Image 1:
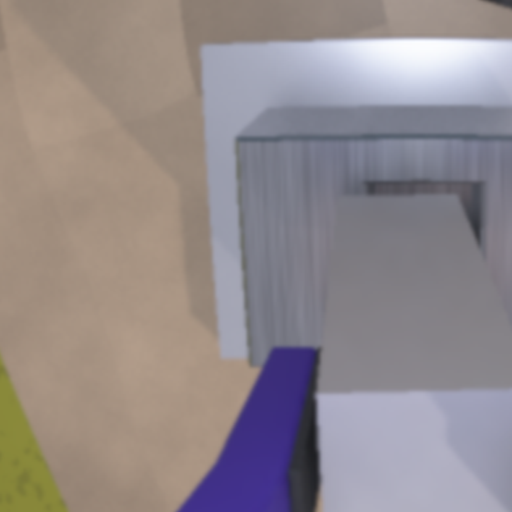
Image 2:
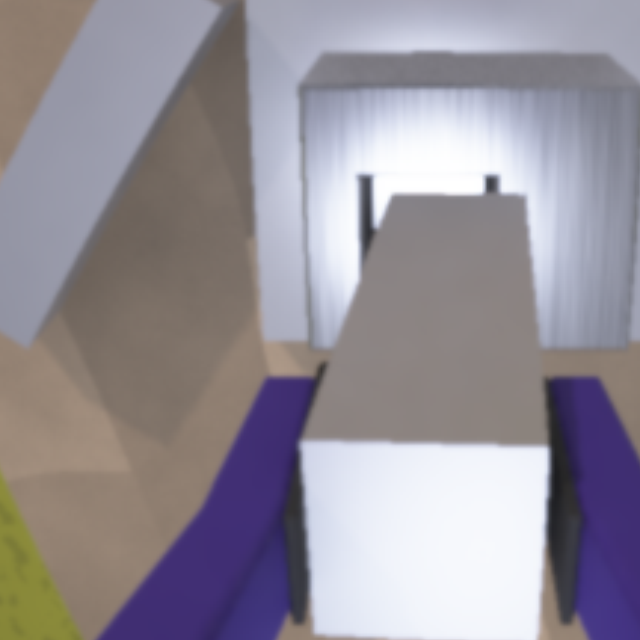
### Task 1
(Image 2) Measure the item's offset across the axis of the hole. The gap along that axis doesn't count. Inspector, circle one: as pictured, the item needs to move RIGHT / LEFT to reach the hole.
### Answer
Left
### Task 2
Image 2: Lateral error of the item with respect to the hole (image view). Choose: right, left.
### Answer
Right
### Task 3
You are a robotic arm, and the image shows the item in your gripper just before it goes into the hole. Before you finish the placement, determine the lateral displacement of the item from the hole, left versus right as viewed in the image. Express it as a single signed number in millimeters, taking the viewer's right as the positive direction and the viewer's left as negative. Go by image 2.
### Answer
+5.2 mm
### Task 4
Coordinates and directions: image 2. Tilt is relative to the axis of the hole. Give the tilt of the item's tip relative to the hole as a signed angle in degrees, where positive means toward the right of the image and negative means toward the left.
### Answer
+3°
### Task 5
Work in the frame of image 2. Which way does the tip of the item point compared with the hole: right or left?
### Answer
Right
